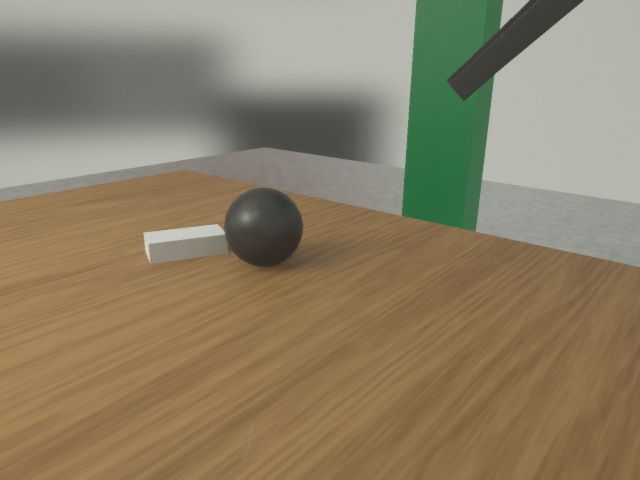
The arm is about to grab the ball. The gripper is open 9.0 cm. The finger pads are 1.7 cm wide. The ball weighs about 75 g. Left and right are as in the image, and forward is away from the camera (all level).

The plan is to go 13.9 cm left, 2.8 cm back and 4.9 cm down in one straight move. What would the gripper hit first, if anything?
Nothing
